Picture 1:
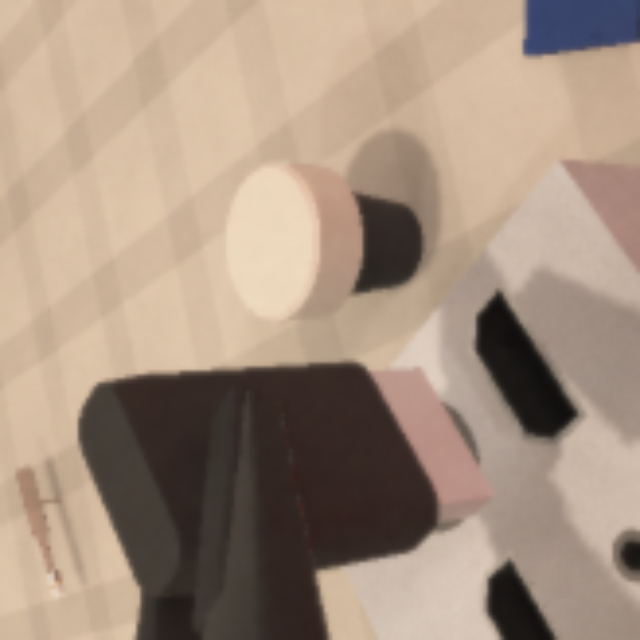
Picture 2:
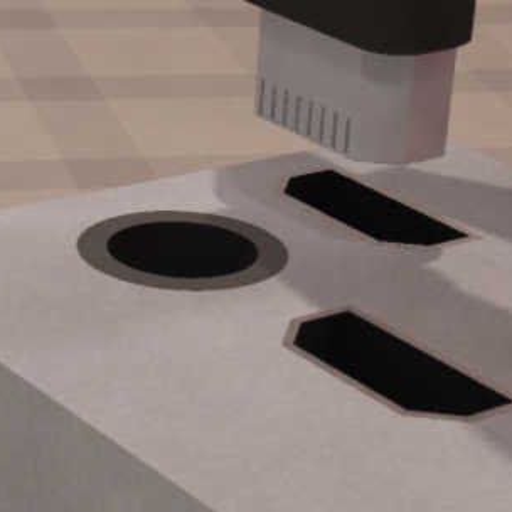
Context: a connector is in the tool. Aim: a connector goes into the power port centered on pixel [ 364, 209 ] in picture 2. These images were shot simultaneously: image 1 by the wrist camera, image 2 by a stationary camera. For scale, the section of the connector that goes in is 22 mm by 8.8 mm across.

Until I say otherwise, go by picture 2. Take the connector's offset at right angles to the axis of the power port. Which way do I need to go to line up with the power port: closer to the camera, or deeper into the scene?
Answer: Deeper into the scene.

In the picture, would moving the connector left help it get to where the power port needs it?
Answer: No

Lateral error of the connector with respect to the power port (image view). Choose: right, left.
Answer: Left
